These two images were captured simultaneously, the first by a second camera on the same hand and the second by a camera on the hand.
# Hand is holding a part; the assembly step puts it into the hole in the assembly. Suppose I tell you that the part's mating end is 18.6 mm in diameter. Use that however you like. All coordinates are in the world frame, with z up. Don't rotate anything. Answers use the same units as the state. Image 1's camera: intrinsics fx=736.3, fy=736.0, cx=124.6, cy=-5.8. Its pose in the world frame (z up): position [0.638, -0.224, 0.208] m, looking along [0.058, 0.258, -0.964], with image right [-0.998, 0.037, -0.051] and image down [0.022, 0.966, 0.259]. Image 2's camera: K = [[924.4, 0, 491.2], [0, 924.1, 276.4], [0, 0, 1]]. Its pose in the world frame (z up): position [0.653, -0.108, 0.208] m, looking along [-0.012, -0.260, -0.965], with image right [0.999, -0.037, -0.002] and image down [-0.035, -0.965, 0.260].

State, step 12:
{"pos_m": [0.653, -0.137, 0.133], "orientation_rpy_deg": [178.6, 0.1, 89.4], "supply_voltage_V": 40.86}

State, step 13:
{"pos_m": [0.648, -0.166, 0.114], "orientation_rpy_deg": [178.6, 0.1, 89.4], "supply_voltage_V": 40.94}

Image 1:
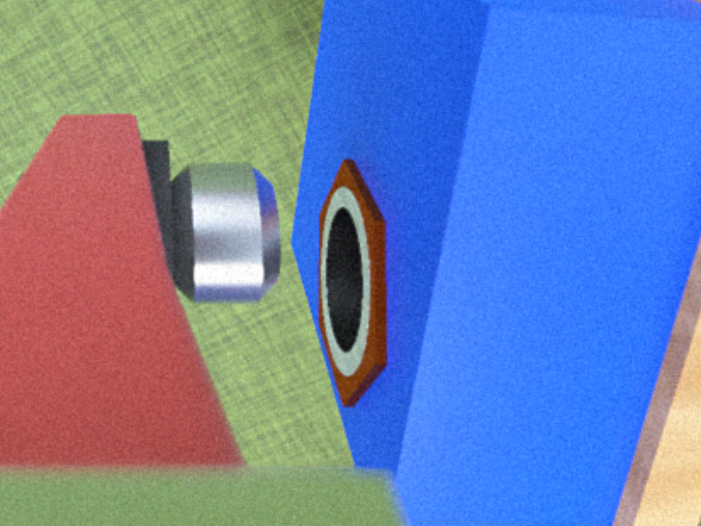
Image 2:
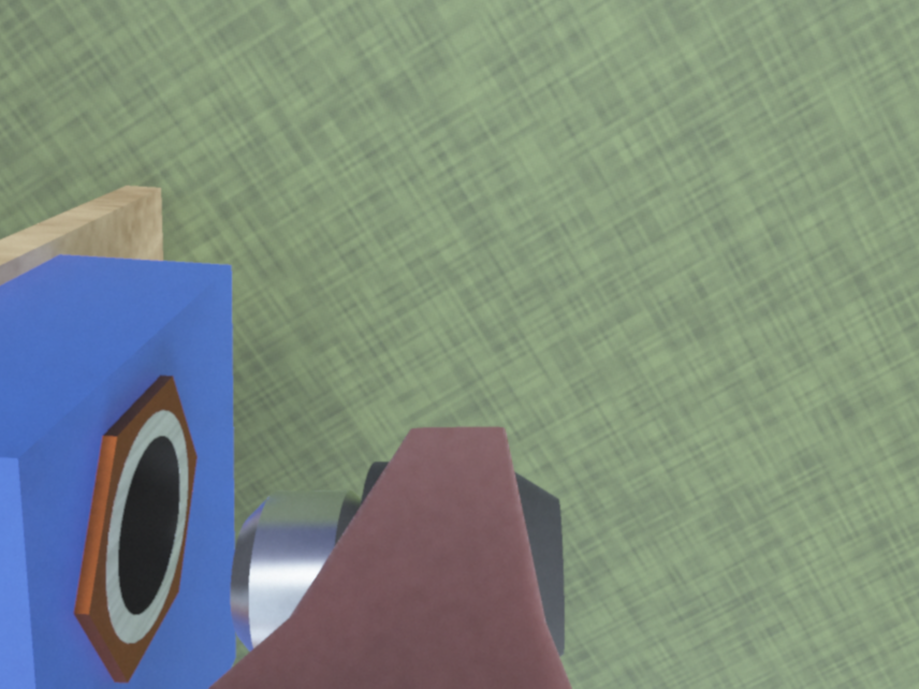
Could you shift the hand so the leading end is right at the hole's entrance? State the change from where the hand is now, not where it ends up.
[-0.010, 0.007, 0.000]
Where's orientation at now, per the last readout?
[178.6, 0.1, 89.4]
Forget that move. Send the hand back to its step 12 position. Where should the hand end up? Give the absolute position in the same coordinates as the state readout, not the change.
[0.653, -0.137, 0.133]
